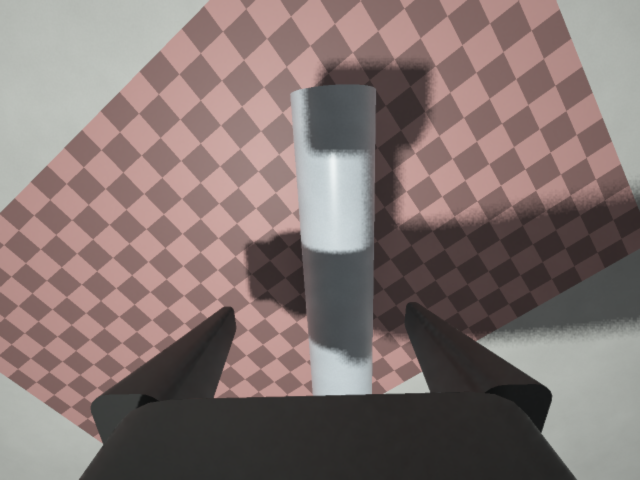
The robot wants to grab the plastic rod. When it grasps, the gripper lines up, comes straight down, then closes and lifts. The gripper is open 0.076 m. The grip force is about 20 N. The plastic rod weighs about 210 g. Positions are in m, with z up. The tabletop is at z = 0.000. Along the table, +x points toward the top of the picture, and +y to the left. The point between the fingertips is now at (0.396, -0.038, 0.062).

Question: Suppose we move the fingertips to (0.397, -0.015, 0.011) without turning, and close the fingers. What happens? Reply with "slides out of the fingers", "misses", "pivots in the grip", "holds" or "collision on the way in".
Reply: collision on the way in

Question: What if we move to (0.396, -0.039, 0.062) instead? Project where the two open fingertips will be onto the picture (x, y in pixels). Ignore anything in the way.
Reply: (237, 318) and (407, 314)

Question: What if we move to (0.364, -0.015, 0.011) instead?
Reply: (226, 314) and (342, 311)

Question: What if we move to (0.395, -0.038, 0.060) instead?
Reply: (236, 318) and (404, 314)

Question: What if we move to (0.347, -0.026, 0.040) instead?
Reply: (233, 369) and (365, 366)
